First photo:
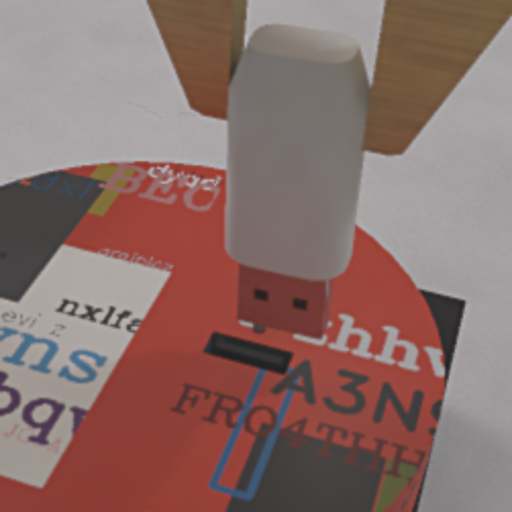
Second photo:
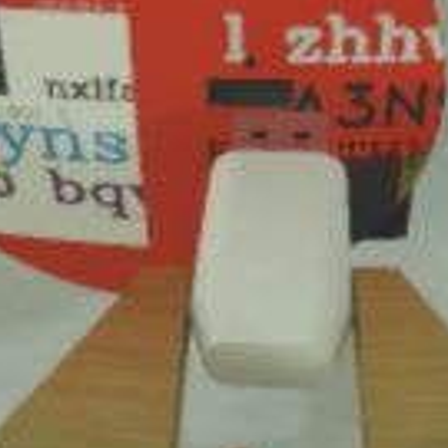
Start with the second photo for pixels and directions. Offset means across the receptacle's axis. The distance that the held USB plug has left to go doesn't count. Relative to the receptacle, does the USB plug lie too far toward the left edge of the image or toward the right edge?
It lies too far toward the right edge.
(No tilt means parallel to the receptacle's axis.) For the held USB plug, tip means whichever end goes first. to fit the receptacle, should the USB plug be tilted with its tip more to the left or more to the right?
left
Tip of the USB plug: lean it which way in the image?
Left
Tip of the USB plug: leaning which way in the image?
Right
